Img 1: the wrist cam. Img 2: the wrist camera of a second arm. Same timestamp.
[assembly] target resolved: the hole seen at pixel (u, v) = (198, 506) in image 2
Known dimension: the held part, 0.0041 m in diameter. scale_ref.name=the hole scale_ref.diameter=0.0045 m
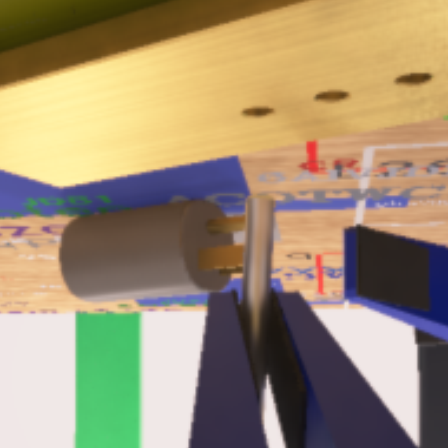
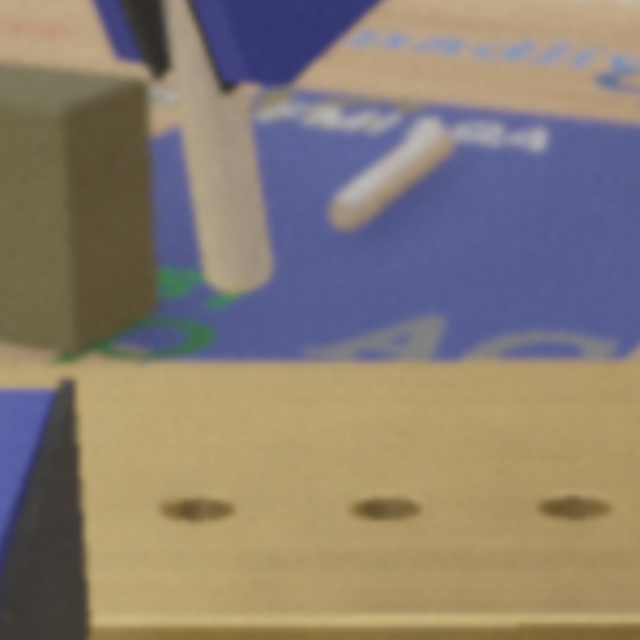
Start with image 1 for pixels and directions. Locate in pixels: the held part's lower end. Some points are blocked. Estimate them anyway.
(261,195)
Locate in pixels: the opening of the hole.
(258,112)
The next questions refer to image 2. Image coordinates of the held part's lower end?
(240,282)
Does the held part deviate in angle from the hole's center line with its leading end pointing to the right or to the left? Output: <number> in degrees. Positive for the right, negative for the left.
7
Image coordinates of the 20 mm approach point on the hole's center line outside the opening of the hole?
(187,189)
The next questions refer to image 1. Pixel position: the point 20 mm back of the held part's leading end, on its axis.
(253,340)
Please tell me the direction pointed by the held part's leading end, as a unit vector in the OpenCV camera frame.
[0.04, -0.99, -0.09]
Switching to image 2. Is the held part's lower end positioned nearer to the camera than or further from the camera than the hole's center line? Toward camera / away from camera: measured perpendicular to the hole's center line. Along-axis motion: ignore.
further
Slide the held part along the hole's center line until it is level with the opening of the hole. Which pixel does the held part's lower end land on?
(246,483)
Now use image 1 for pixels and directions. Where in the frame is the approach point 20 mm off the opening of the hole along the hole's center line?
(258,251)
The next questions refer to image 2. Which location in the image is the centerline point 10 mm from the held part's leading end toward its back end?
(216,126)
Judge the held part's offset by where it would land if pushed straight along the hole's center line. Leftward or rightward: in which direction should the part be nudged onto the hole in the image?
Leftward
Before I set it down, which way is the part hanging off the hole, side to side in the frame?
Right
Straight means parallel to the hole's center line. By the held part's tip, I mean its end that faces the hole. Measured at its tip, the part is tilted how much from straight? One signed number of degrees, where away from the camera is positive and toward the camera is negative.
+5°
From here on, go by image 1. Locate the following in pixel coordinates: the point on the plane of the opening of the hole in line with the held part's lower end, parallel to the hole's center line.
(261,101)
